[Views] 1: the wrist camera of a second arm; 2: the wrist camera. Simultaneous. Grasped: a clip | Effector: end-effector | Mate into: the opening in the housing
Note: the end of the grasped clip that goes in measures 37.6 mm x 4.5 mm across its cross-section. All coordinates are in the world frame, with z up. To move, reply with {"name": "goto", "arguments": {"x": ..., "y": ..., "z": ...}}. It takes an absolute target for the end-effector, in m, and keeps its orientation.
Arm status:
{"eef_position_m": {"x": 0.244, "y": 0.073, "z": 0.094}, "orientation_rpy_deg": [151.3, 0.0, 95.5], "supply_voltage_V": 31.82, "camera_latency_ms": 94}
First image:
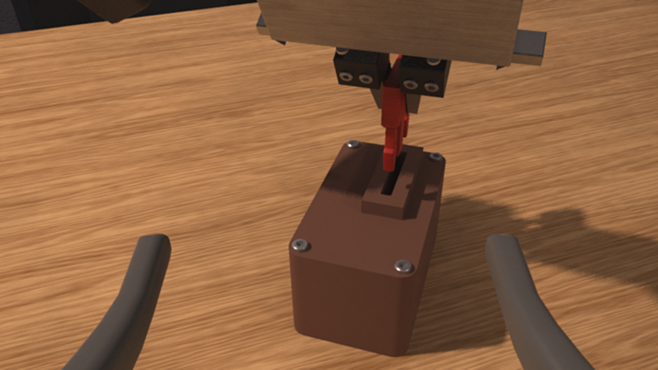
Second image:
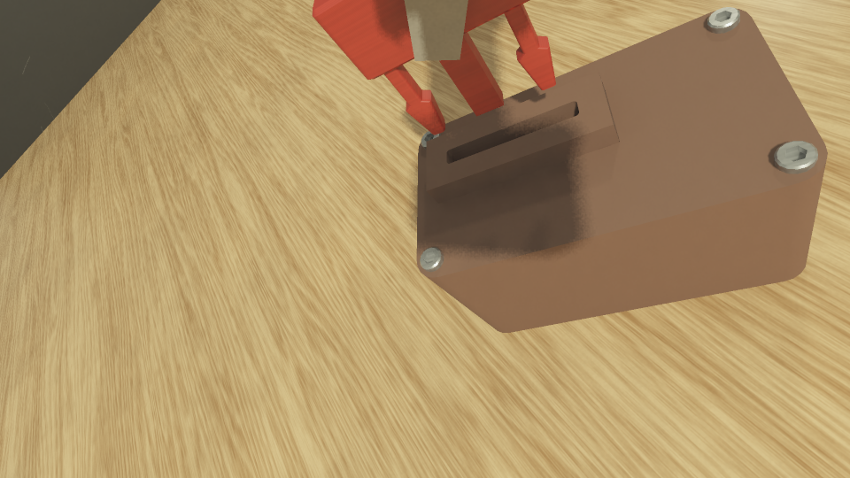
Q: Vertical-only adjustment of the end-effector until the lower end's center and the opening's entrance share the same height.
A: {"name": "goto", "arguments": {"x": 0.244, "y": 0.073, "z": 0.082}}
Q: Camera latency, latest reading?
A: 94 ms
